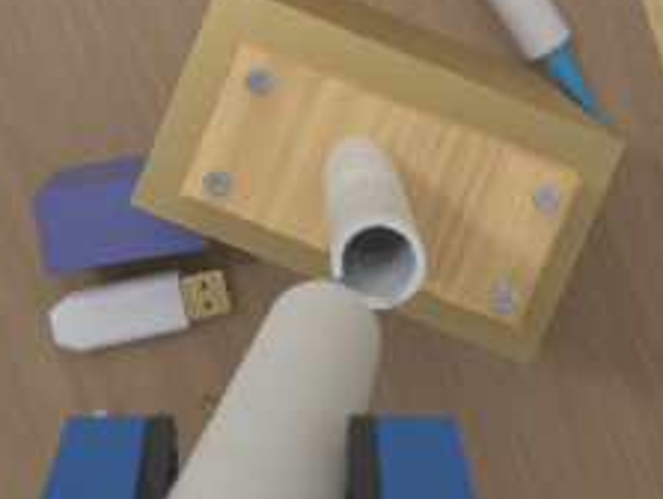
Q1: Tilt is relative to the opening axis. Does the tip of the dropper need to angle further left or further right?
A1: Further left

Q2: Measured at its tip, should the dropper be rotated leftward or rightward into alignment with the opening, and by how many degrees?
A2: Leftward, 8°

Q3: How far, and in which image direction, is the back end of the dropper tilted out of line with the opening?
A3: 8° to the left

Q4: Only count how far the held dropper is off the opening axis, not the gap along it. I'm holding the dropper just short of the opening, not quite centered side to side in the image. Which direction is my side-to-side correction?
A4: Rightward.

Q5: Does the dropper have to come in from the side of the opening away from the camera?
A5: No

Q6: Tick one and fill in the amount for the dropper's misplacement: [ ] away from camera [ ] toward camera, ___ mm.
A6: Toward camera, 1.8 mm

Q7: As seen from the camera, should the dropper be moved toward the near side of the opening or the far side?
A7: far

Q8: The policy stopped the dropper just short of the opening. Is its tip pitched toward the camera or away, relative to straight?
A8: Its tip is pitched away from the camera.

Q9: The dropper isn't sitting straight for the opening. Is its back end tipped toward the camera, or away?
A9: Toward

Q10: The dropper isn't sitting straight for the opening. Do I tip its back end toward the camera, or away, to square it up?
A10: Away
